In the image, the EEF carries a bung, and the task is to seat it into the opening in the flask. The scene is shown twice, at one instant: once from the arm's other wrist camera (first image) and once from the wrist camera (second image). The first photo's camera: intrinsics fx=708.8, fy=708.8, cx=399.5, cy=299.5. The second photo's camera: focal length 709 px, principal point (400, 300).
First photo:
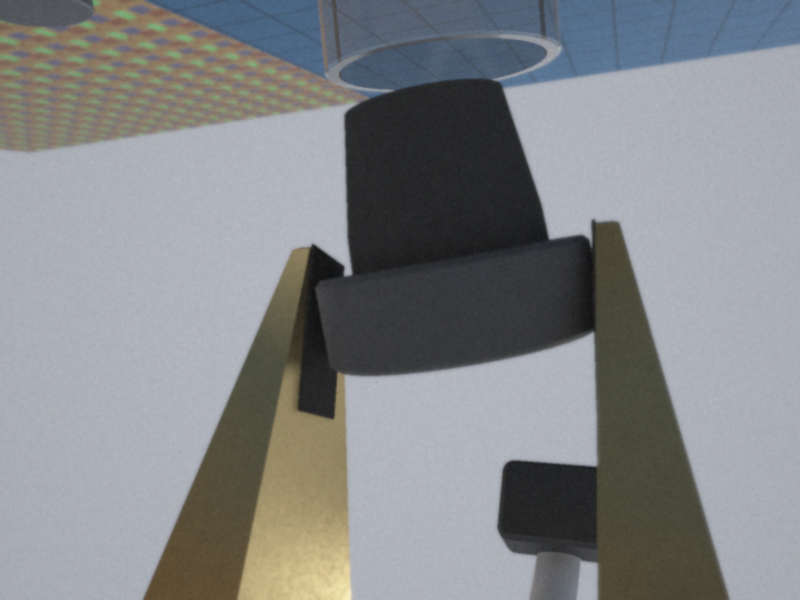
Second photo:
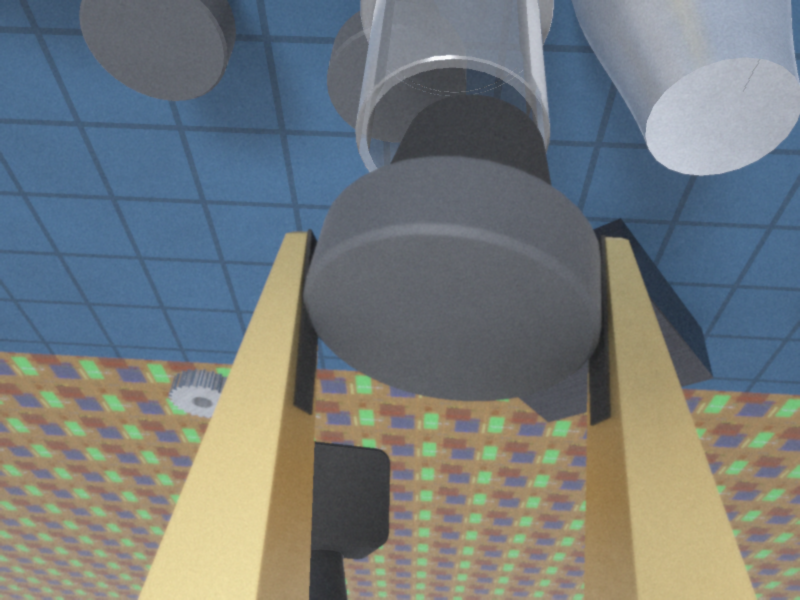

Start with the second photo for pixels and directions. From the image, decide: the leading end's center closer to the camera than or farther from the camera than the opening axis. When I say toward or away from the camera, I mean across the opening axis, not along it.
closer
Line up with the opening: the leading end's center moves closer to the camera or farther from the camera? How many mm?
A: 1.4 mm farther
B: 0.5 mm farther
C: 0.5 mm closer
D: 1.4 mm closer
A
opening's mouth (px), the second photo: (451, 141)
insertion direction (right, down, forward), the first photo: [-0.09, -0.99, -0.10]
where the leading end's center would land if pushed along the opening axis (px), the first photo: (420, 73)
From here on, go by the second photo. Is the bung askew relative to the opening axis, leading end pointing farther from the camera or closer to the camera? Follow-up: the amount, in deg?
0°
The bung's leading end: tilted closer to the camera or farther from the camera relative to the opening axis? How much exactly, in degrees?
0°
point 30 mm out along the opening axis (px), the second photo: (447, 256)
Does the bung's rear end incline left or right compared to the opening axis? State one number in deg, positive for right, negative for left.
-6
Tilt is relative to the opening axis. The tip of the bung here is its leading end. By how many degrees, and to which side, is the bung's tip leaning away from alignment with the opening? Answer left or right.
6 degrees, right
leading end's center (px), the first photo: (422, 103)
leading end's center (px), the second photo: (473, 152)
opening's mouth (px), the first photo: (441, 67)
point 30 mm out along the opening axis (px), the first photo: (456, 250)
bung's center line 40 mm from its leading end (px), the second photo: (448, 322)
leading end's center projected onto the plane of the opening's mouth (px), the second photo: (473, 136)
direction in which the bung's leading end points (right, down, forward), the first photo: [-0.18, -0.98, -0.06]
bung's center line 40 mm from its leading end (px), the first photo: (463, 336)
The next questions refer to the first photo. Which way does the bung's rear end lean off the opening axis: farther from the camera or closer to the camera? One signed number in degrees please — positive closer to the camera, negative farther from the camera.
+2
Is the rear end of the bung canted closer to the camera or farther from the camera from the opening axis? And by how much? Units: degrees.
closer, 2°
